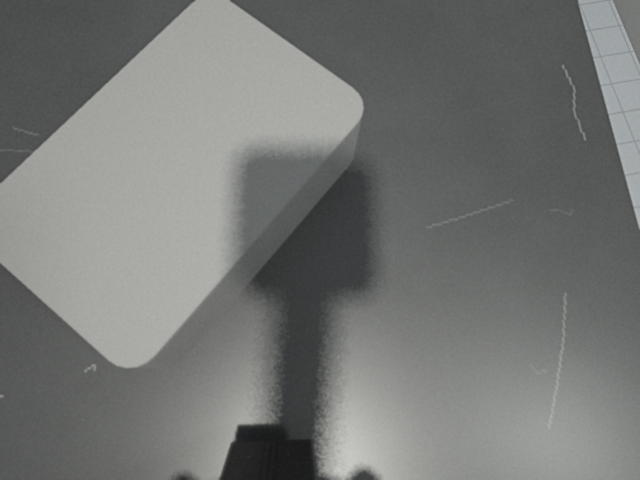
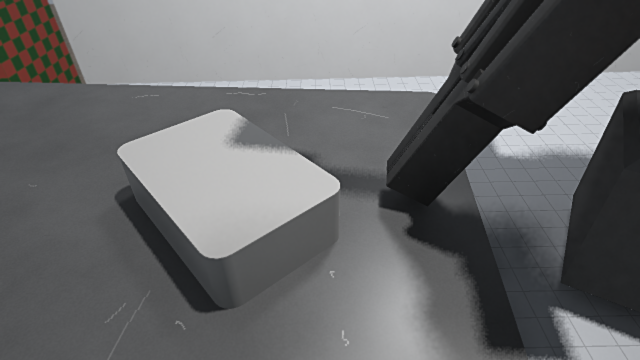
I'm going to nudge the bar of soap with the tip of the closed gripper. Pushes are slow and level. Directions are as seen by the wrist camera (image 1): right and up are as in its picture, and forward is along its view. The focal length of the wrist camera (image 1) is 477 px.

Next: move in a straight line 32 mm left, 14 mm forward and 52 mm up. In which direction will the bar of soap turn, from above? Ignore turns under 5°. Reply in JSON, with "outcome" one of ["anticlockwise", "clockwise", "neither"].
{"outcome": "clockwise"}
